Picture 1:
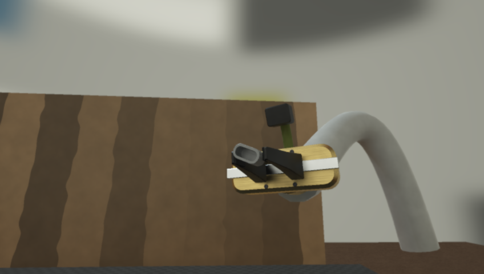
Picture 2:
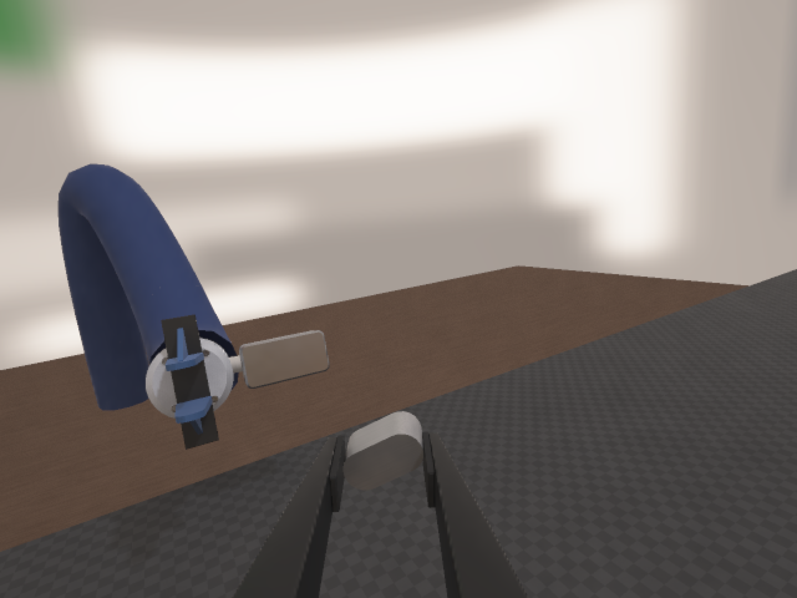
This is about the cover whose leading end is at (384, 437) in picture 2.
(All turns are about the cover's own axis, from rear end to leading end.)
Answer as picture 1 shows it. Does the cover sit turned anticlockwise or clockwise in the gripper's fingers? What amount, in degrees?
26 deg clockwise
